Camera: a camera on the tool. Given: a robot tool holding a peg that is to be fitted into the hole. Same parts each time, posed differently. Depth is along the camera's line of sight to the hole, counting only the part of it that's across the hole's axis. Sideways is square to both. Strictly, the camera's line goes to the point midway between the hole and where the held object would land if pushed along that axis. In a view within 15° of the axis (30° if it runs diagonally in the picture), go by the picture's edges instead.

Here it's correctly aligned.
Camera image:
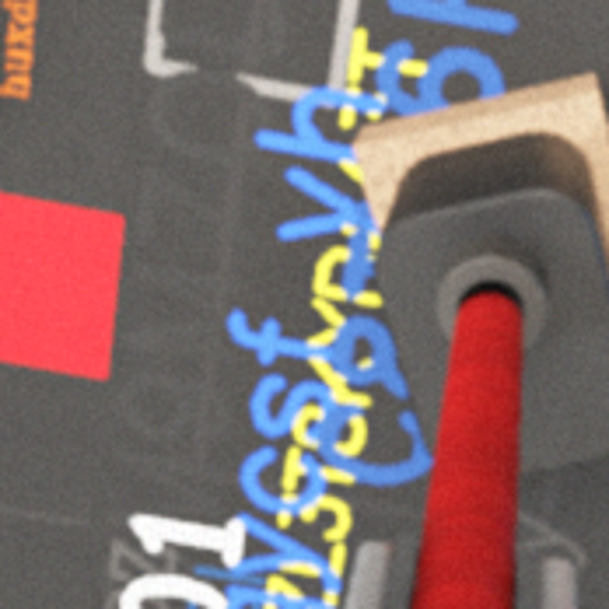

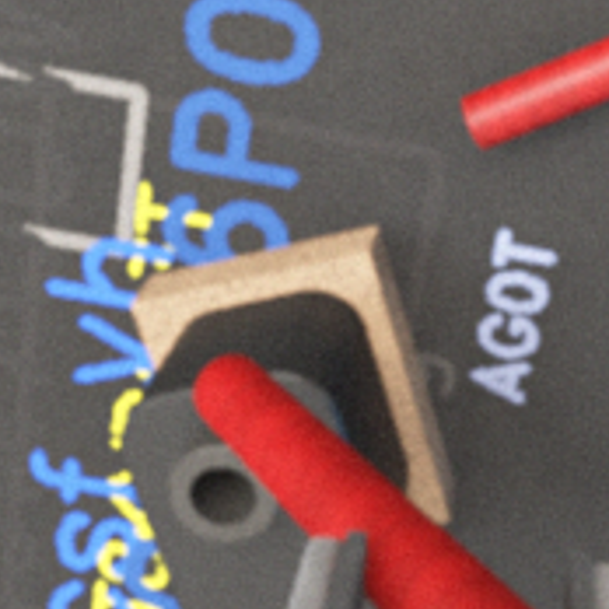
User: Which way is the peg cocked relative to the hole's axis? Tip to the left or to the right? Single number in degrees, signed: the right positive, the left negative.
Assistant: -28
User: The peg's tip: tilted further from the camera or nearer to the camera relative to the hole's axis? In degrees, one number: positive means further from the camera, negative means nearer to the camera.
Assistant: +22
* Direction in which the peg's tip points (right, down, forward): [-0.54, -0.13, 0.83]

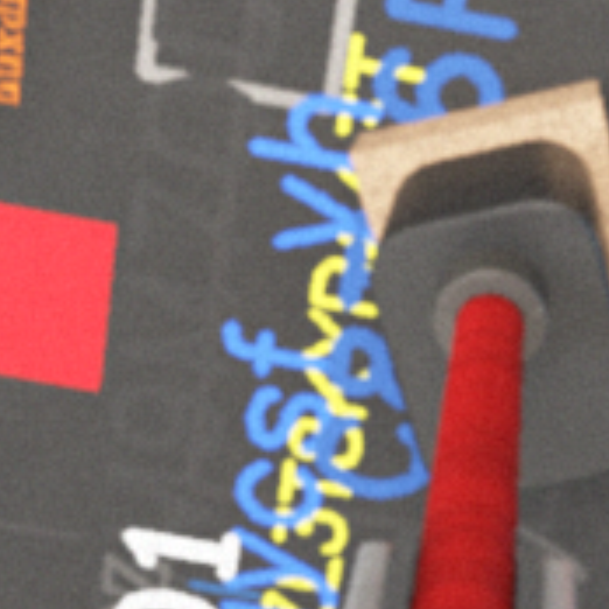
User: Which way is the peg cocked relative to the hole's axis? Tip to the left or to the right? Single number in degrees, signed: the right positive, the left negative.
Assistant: 0
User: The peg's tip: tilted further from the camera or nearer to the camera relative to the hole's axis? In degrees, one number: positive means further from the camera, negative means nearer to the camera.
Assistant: 0
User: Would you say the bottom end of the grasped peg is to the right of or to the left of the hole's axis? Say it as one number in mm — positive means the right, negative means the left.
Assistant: 0.0
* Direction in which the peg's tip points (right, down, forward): [0.03, -0.27, 0.96]

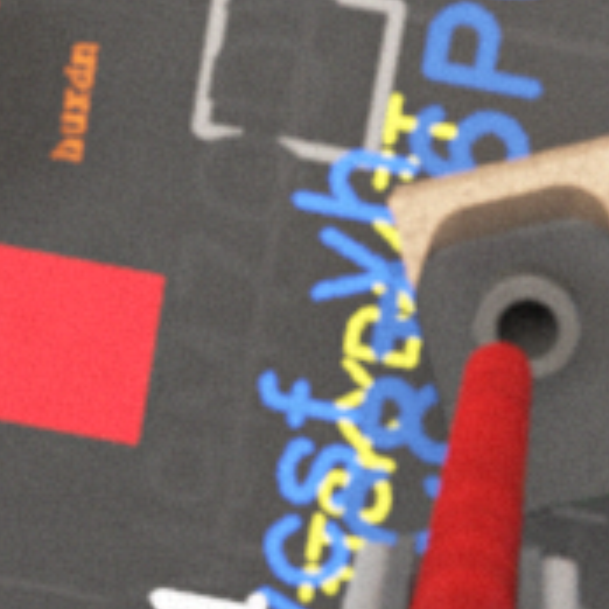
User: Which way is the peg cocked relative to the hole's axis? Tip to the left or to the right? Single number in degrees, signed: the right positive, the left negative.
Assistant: +2
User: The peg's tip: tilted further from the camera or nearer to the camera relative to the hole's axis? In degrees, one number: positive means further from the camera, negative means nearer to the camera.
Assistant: -1
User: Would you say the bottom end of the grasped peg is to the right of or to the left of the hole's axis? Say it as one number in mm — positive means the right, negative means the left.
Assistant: -4.4
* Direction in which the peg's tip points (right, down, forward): [0.05, -0.14, 0.99]

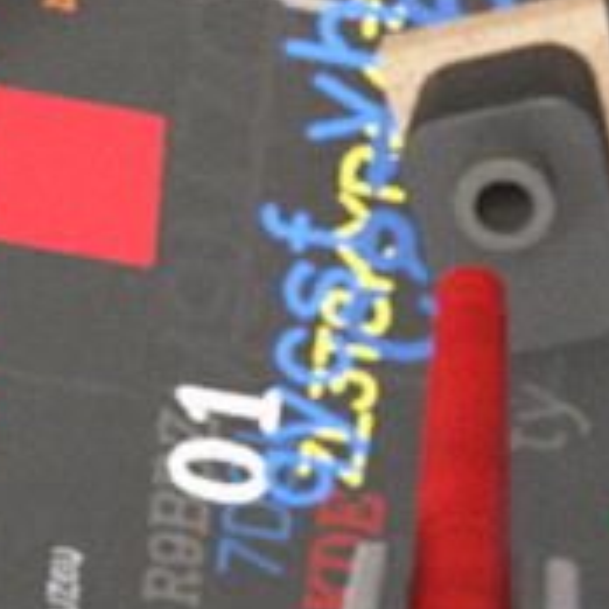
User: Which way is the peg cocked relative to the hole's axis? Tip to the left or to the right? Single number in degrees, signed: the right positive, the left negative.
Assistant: -3
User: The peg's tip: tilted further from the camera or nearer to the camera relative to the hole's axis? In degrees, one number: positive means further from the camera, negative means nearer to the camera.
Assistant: +1
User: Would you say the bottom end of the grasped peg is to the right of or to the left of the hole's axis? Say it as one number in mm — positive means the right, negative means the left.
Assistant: -3.7
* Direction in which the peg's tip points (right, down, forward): [-0.01, -0.36, 0.93]

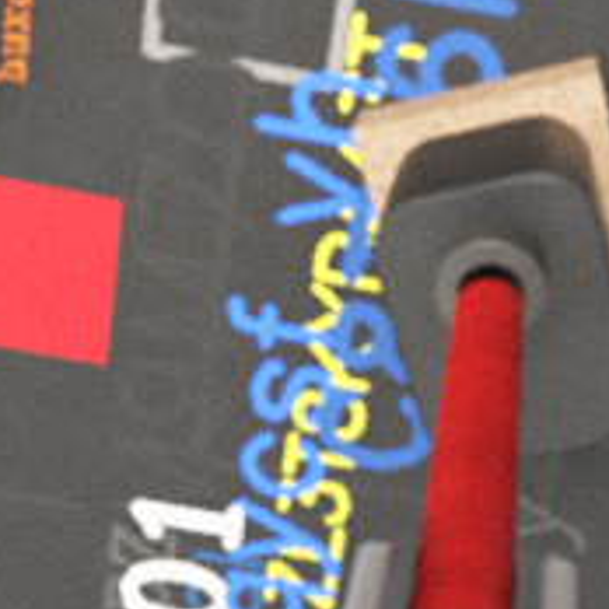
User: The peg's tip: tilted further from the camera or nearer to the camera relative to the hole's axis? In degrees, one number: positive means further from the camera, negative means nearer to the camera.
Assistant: -2
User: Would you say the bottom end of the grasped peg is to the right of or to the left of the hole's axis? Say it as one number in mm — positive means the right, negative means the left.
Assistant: +0.1
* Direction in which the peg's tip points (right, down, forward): [0.03, -0.32, 0.95]

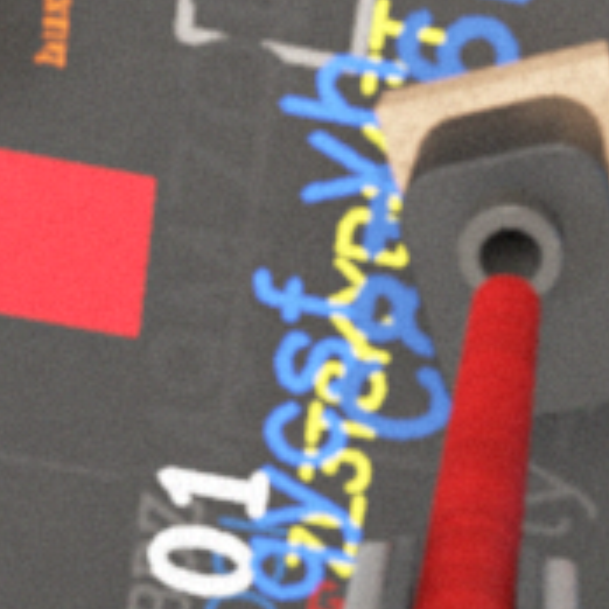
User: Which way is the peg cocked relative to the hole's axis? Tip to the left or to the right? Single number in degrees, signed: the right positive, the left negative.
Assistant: +2
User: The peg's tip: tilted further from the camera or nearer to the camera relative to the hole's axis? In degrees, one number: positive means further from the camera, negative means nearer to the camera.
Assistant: -4
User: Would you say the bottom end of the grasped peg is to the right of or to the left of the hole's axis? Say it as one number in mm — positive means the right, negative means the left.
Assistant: -0.1
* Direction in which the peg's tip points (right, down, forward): [0.07, -0.33, 0.94]

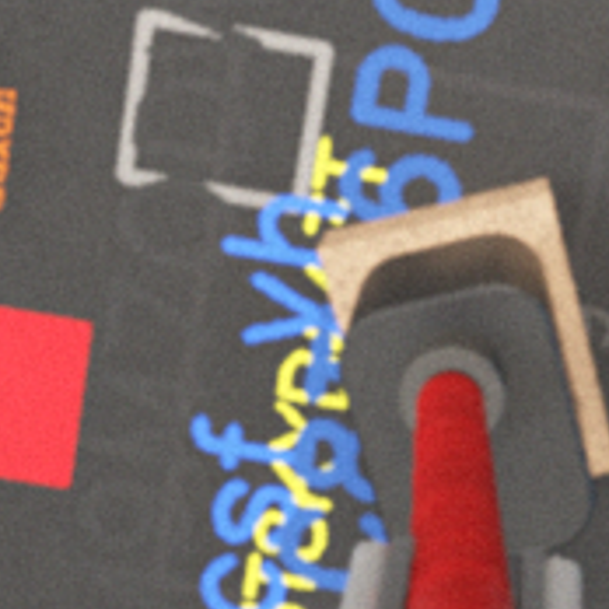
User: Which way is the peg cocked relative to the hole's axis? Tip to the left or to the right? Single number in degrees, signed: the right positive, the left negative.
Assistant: -2
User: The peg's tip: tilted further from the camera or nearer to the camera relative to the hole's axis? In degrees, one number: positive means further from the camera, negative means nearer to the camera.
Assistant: +7
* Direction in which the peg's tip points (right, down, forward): [-0.07, -0.05, 1.00]
